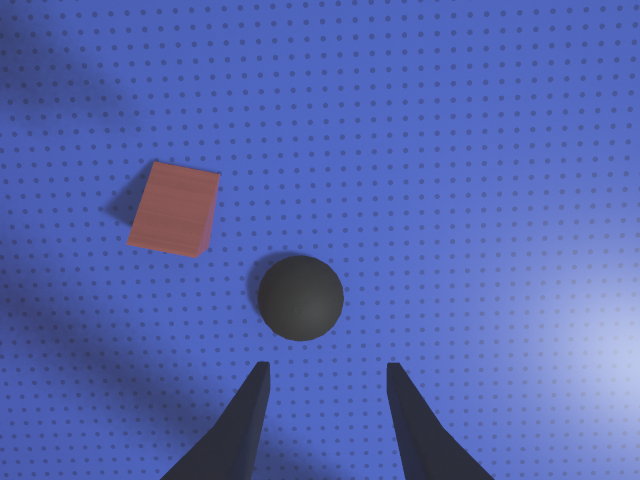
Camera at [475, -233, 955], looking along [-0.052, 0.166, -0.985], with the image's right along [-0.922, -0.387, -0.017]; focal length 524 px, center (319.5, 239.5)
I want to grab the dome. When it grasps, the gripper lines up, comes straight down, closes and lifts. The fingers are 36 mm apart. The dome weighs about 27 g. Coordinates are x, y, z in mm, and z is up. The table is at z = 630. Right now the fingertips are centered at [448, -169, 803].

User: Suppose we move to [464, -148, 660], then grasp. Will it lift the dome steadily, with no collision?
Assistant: No.

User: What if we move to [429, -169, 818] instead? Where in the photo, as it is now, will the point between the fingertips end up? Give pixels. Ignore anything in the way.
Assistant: [388, 422]

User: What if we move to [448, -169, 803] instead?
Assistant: [325, 375]

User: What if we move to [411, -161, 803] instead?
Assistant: [426, 440]

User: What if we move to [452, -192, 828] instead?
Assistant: [348, 335]

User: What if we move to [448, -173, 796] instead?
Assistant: [333, 356]

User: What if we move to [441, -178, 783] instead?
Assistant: [356, 336]

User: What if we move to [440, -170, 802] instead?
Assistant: [350, 379]
